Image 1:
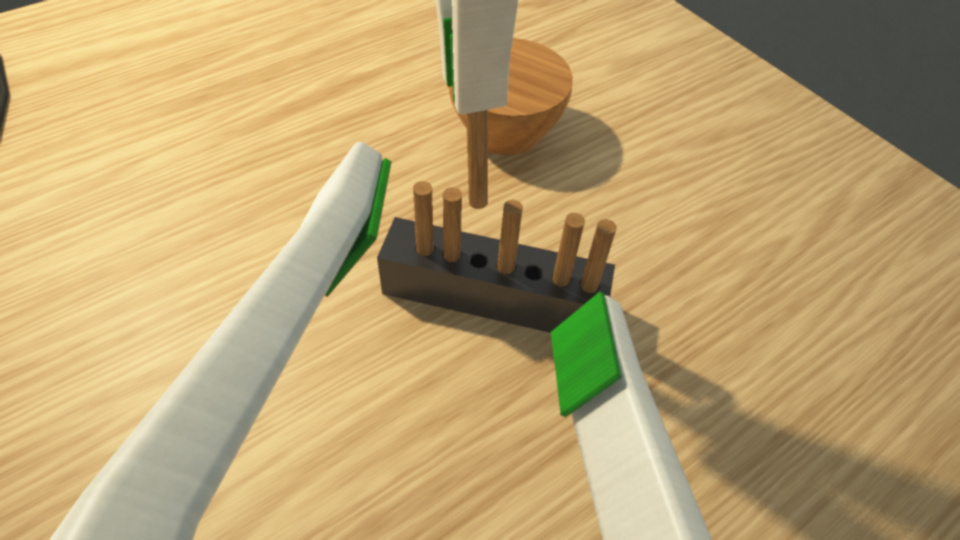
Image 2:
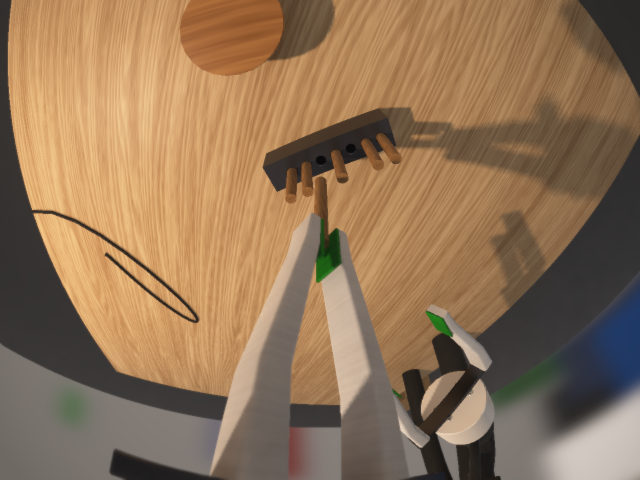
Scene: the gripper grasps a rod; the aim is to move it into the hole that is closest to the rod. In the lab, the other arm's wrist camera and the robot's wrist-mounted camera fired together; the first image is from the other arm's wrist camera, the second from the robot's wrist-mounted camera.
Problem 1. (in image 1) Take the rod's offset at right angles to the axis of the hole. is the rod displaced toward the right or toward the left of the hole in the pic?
toward the left
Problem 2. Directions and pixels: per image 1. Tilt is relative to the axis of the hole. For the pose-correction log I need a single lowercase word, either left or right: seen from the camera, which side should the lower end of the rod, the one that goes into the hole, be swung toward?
left
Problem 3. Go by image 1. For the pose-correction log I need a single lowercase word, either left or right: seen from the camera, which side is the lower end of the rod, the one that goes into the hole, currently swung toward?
right
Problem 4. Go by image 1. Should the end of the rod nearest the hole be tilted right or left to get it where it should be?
left
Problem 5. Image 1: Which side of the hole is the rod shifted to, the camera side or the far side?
The far side, 2.3 mm.
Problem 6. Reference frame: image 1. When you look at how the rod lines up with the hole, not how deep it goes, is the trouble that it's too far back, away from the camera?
Yes
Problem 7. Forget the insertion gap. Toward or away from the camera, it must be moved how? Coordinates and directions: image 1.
Toward the camera
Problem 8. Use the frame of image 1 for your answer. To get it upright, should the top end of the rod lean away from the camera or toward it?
toward
